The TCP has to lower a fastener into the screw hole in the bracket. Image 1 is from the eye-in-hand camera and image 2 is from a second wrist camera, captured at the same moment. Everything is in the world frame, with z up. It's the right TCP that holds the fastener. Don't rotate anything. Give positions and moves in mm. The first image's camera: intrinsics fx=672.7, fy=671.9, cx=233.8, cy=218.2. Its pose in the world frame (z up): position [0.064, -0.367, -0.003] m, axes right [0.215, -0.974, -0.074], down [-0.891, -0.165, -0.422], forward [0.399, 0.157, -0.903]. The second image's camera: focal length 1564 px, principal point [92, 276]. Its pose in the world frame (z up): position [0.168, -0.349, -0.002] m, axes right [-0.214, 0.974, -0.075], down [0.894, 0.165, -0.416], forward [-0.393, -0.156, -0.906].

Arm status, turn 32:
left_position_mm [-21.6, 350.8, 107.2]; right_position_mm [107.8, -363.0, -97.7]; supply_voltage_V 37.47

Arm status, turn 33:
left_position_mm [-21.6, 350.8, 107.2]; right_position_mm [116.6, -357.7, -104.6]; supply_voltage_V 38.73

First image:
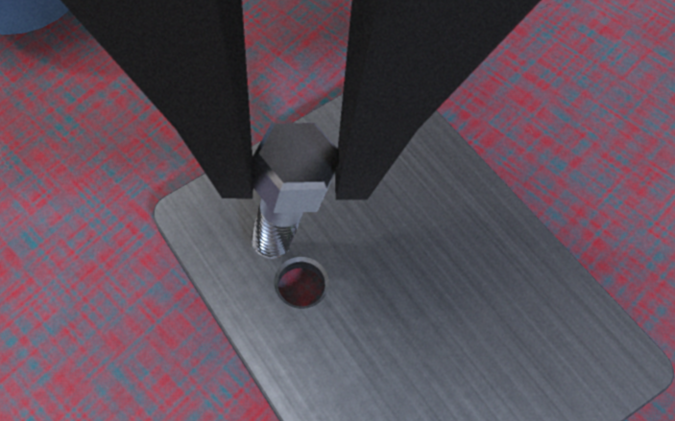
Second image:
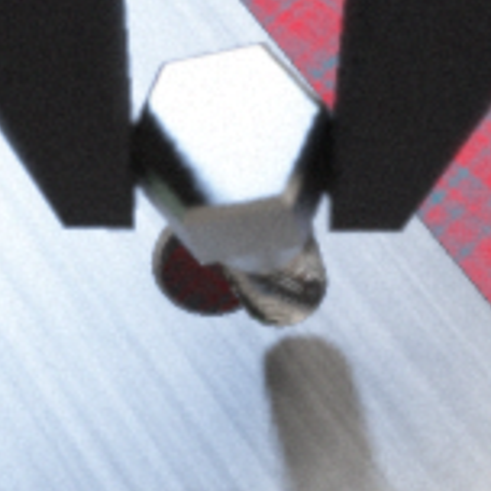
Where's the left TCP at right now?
[-21.6, 350.8, 107.2]
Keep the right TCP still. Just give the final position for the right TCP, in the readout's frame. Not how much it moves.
[116.6, -357.7, -104.6]
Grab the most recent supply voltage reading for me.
38.73 V
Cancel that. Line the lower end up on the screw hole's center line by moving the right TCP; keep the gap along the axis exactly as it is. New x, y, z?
[112.1, -364.6, -104.6]
